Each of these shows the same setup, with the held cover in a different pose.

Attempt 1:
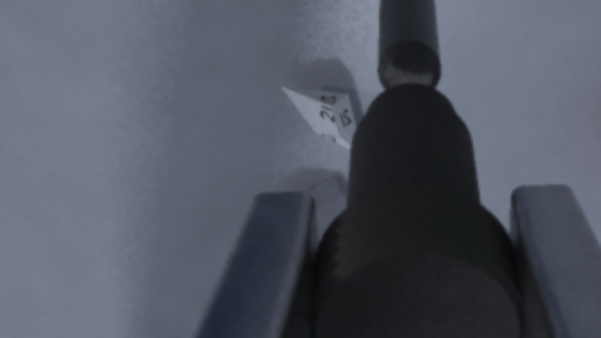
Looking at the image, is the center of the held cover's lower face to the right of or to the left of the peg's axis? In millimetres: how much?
0 mm

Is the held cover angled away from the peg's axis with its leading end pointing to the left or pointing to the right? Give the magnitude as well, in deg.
0 degrees

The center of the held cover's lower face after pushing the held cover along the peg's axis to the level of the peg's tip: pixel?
[409, 74]

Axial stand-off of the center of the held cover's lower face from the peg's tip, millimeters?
25 mm

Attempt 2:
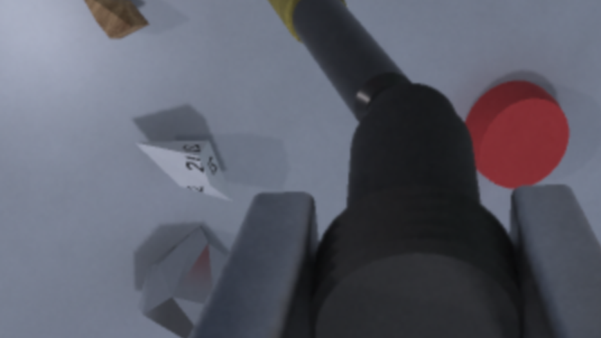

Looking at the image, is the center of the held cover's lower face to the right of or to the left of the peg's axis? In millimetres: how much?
0 mm

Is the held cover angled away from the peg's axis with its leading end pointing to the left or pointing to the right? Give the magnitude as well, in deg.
right, 19 degrees

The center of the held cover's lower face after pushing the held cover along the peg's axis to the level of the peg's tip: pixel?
[389, 99]

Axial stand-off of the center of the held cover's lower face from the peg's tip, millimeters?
14 mm

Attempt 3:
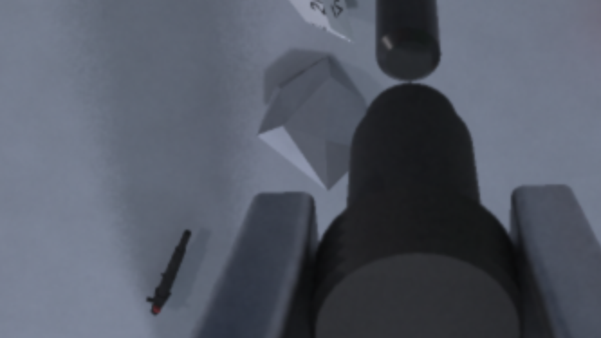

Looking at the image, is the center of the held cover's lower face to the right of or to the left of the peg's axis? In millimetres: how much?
0 mm

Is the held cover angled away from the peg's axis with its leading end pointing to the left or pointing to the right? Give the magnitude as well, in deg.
0 degrees

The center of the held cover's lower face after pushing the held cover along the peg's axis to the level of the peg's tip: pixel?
[408, 54]

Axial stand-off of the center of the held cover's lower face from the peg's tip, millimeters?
23 mm

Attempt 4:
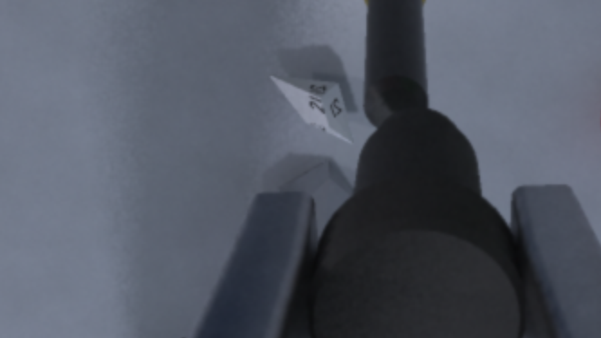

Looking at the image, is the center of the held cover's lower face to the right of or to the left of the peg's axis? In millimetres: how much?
right, 4 mm

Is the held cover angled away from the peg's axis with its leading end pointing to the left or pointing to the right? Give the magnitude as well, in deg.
right, 1 degree

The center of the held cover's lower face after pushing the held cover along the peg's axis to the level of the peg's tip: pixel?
[416, 111]

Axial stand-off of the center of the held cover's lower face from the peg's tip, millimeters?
16 mm
